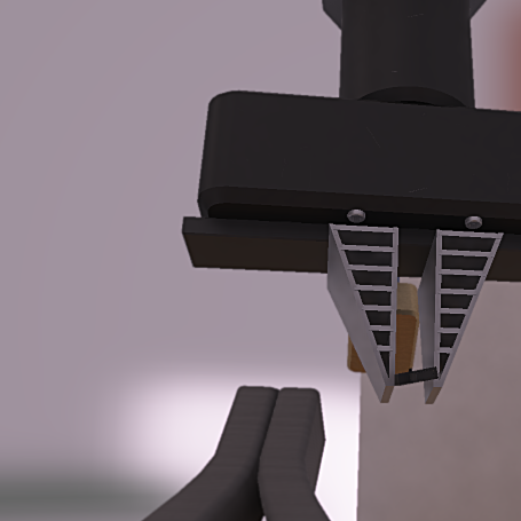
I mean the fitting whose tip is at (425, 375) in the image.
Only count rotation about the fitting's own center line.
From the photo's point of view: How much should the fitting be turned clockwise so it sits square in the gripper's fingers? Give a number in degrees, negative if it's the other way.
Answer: 12
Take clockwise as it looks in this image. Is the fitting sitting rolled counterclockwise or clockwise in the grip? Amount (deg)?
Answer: 12° counterclockwise
